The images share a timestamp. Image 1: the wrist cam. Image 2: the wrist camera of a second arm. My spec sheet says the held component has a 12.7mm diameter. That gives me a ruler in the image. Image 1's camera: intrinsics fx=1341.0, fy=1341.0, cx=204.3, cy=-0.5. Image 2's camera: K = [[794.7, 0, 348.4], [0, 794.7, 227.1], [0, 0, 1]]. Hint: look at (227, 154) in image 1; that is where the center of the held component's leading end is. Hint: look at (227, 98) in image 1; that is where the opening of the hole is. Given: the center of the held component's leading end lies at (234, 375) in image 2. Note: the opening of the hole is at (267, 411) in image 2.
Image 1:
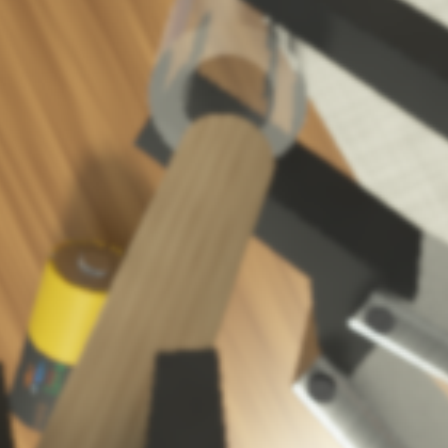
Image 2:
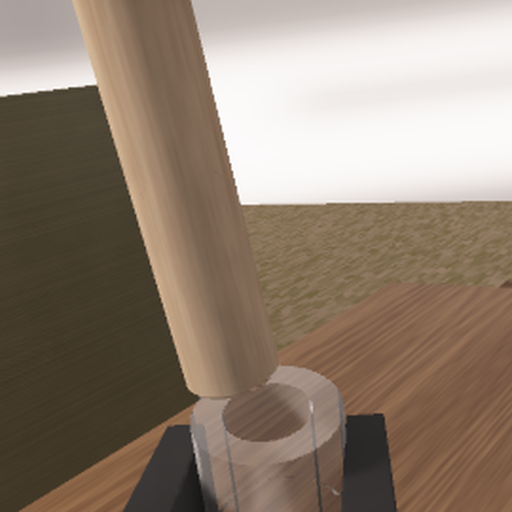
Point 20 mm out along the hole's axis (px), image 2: (252, 290)
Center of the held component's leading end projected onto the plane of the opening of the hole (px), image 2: (241, 424)
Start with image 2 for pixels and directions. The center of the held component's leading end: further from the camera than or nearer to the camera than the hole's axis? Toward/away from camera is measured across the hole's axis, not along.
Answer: Nearer
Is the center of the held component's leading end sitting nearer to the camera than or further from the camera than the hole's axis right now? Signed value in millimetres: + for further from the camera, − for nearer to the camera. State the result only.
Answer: -2.0
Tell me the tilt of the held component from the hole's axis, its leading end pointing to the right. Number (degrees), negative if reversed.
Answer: 6
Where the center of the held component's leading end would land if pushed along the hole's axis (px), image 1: (231, 126)
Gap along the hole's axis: 8.4 mm
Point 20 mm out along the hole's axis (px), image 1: (217, 164)
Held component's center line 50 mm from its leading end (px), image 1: (127, 404)
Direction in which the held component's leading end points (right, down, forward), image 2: [0.18, 0.92, 0.36]
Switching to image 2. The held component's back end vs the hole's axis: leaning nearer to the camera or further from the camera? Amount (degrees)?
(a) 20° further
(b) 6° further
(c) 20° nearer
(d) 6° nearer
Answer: b
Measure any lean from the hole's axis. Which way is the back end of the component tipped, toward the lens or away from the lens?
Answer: Away from the lens
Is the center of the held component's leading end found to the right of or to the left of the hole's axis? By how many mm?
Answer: Left, 3.9 mm
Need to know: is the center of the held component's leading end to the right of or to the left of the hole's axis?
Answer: Left
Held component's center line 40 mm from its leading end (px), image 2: (155, 85)
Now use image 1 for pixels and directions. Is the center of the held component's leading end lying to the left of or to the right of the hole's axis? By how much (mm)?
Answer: Right, 1.1 mm
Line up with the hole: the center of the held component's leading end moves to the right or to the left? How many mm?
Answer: Left, 1.1 mm
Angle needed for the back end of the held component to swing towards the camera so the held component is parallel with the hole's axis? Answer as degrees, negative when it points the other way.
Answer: 5
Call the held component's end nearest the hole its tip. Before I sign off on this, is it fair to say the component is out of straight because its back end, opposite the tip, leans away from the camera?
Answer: Yes
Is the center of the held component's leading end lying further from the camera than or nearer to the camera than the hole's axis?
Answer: Further
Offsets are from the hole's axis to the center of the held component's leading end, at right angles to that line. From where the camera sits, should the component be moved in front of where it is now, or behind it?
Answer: in front
